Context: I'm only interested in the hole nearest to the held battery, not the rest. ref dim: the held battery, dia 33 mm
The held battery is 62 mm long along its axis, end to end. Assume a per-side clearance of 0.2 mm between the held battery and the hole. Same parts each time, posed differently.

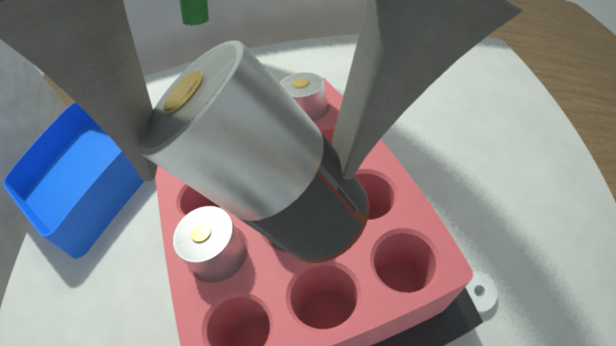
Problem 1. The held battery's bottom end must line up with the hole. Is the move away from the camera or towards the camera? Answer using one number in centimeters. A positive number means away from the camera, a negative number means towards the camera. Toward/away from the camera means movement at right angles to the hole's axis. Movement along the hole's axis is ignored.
-0.63
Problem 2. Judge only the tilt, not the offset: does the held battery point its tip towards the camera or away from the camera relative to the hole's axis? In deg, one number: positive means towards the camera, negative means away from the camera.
1
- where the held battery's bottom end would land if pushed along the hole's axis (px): (331, 281)

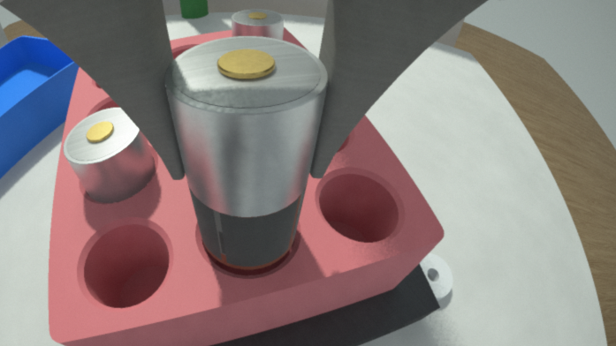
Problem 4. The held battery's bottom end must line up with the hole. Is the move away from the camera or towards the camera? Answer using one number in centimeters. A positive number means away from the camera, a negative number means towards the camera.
0.00
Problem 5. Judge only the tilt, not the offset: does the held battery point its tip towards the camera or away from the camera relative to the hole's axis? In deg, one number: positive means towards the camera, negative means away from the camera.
0
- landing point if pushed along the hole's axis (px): (248, 229)

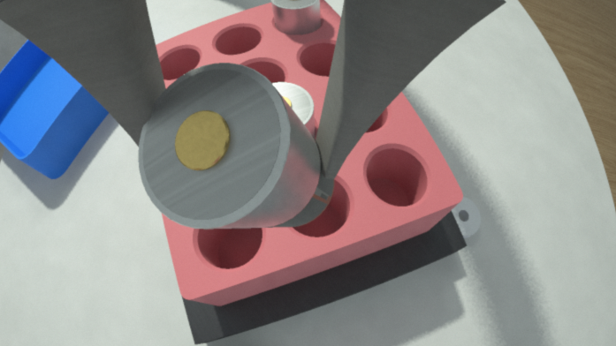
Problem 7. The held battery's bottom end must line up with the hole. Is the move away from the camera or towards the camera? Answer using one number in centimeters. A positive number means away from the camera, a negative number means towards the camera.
0.69
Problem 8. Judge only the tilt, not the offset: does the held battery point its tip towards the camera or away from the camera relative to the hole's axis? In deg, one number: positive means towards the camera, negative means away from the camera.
-17
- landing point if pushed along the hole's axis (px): (295, 217)

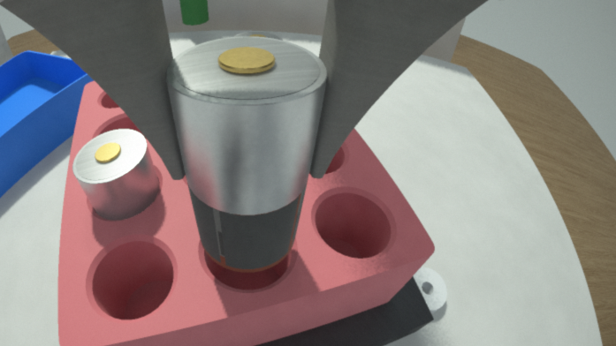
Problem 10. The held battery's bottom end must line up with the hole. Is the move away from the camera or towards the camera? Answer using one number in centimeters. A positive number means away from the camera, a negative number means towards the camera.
0.02
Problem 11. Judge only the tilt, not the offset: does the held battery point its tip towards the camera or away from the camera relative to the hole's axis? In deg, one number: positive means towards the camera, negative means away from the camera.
0
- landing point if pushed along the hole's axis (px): (247, 247)

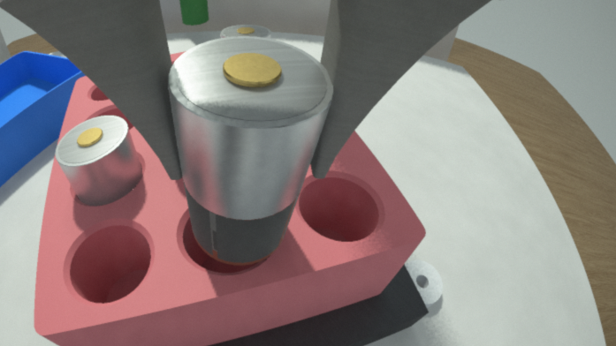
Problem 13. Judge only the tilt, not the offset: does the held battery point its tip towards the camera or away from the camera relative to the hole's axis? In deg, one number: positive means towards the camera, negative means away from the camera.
-8
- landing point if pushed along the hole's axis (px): (239, 229)

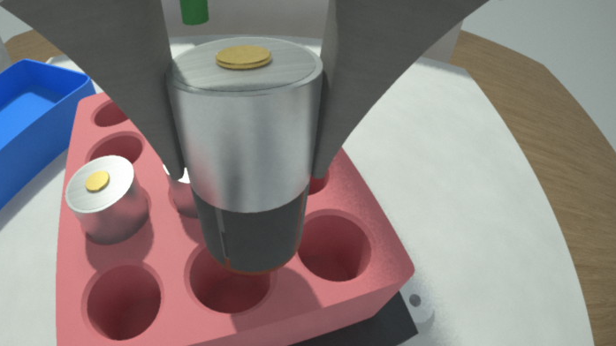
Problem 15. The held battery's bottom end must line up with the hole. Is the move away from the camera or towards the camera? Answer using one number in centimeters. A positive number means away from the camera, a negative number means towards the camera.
-0.30
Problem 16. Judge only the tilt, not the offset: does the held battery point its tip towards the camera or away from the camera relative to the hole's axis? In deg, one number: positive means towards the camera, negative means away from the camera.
4
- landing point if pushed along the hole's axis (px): (253, 263)

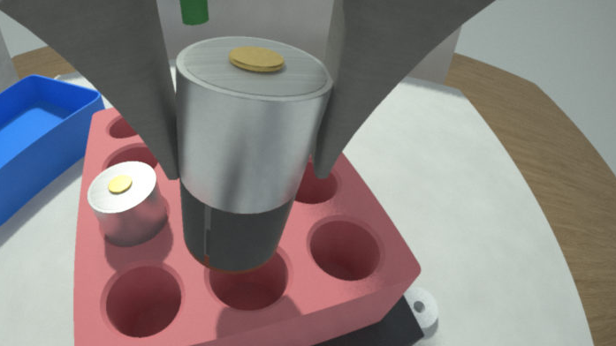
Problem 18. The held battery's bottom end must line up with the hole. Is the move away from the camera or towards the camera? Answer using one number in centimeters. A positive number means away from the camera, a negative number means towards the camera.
0.03
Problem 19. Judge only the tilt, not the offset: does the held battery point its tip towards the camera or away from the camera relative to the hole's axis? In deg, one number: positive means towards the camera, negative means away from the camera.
-2
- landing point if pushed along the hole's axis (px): (234, 273)
